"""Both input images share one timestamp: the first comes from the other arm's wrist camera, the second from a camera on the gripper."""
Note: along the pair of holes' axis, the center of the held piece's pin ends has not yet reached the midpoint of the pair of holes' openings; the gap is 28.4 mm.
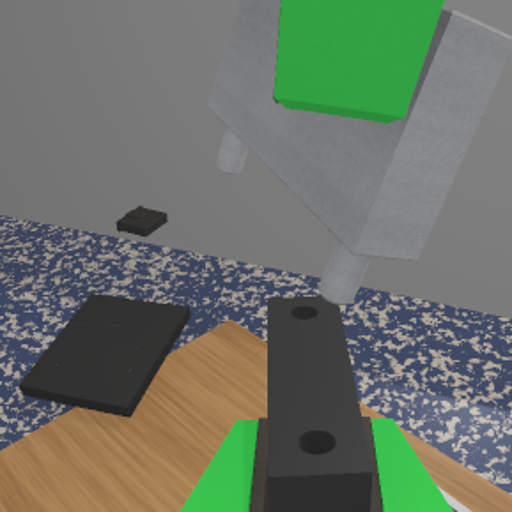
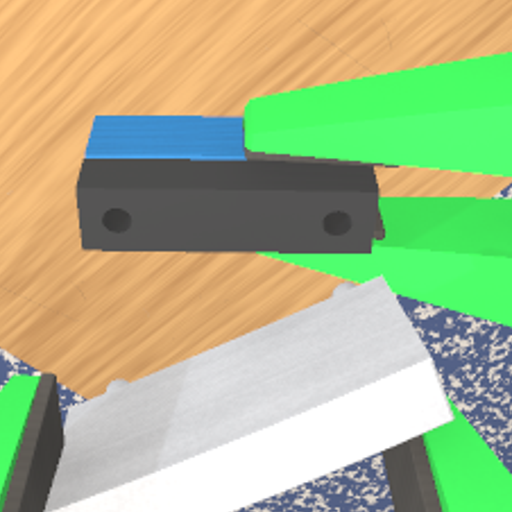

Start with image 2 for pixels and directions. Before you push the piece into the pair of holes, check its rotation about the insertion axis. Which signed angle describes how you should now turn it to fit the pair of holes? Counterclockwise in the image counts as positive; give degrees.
-24°

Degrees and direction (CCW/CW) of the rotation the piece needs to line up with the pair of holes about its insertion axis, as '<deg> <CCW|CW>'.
24 CW

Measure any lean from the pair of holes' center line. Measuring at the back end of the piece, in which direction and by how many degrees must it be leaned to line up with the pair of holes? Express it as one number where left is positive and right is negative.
+3°

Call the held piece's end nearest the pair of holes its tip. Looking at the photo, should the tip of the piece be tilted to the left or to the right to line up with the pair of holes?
To the right.

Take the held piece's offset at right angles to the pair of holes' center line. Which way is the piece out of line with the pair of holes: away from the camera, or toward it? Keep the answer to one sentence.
It is out of line away from the camera.

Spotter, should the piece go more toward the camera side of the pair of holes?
Yes

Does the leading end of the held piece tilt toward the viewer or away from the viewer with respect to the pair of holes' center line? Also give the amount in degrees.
Away, 20°

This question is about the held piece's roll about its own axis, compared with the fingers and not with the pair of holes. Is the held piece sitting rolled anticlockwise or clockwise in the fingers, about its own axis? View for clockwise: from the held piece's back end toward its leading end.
Anticlockwise
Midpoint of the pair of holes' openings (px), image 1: (309, 367)
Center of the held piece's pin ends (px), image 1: (272, 223)
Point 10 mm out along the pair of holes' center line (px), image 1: (308, 319)
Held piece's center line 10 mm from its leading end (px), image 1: (292, 168)
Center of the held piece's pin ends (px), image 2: (231, 344)
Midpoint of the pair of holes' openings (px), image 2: (227, 222)
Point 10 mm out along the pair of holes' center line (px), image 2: (226, 253)
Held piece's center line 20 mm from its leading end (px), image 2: (237, 398)
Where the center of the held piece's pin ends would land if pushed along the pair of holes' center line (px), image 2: (231, 244)
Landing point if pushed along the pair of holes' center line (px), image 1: (278, 371)

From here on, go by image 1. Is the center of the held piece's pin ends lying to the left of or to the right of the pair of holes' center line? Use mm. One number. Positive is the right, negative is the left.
-5.7
